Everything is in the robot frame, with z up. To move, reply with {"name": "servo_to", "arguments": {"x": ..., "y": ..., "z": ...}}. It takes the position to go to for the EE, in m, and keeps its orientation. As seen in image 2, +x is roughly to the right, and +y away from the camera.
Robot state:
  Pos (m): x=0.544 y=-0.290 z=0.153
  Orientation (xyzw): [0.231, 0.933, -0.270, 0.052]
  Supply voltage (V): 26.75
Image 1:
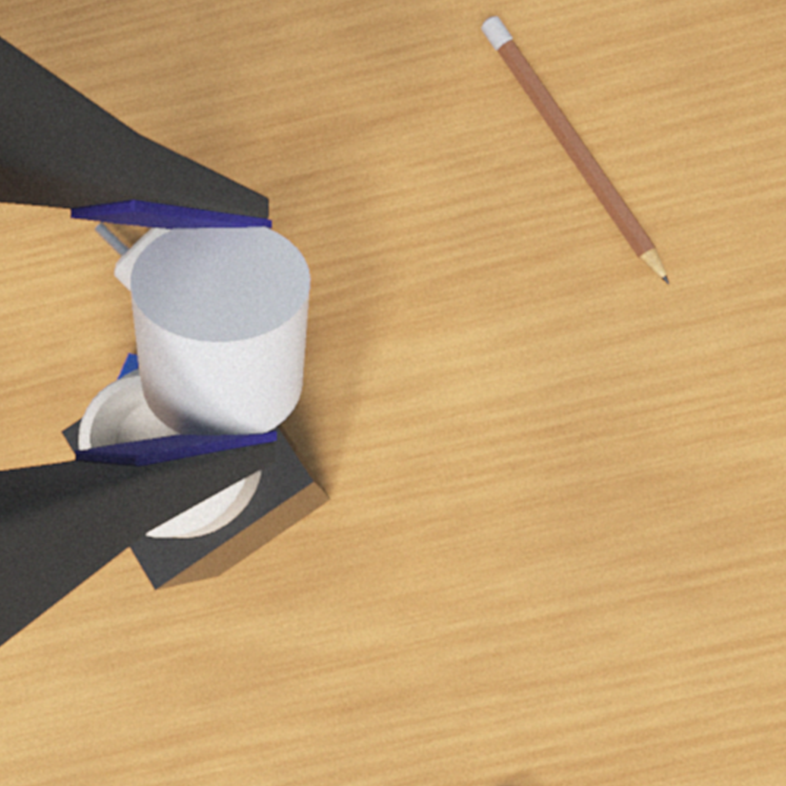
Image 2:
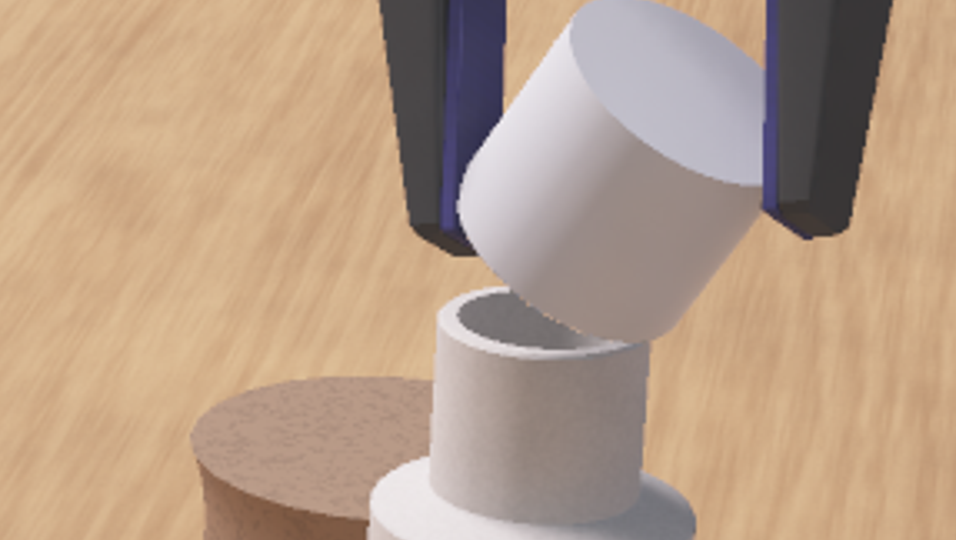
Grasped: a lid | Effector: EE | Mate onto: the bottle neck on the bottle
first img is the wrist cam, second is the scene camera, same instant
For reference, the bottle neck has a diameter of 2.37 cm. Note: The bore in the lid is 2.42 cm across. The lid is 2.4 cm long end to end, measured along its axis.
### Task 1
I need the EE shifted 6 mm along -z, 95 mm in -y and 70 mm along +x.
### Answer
{"name": "servo_to", "arguments": {"x": 0.614, "y": -0.385, "z": 0.147}}
